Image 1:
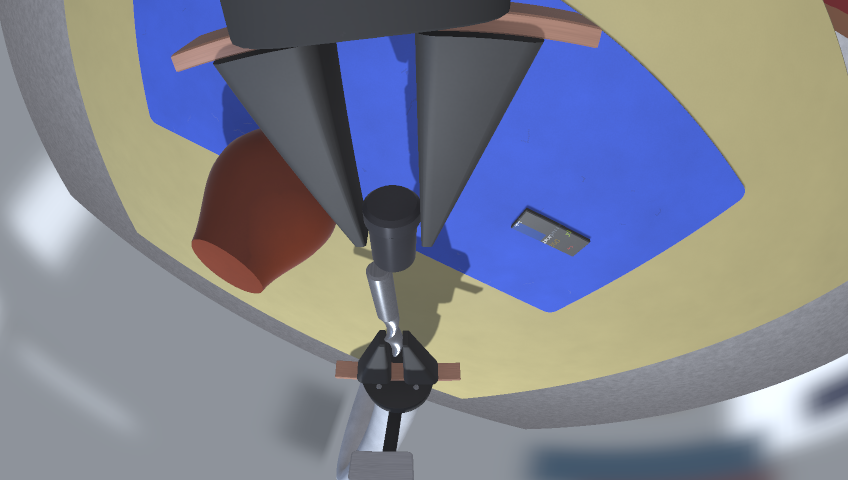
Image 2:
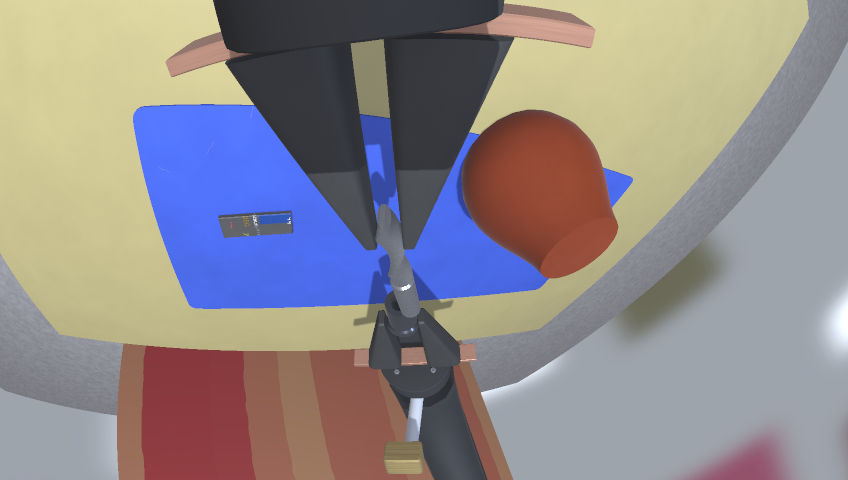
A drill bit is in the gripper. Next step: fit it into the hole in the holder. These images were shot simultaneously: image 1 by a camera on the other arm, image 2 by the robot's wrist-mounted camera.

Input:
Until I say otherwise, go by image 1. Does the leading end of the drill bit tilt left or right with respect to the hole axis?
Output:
left
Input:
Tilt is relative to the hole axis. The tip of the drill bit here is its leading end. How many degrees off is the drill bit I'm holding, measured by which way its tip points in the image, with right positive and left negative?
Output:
-3°
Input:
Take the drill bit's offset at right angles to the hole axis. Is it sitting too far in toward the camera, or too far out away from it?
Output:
Too far in toward the camera
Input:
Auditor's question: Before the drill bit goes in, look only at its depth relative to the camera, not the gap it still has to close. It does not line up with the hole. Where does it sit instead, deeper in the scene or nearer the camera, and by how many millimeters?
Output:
Nearer the camera, 5.7 mm
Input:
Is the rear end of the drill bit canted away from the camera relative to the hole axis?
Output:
no
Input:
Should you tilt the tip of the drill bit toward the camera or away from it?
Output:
toward
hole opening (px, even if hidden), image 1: (393, 253)
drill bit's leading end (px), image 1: (378, 268)
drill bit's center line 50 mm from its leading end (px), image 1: (389, 319)
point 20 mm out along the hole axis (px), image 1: (395, 275)
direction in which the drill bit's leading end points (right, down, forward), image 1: [0.00, -0.66, -0.75]
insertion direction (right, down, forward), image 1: [0.06, -0.60, -0.80]
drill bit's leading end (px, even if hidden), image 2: (410, 309)
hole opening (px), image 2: (400, 302)
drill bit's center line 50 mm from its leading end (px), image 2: (399, 272)
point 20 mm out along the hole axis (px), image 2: (397, 286)
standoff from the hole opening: 2.9 mm
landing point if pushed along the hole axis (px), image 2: (410, 311)
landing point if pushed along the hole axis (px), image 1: (378, 265)
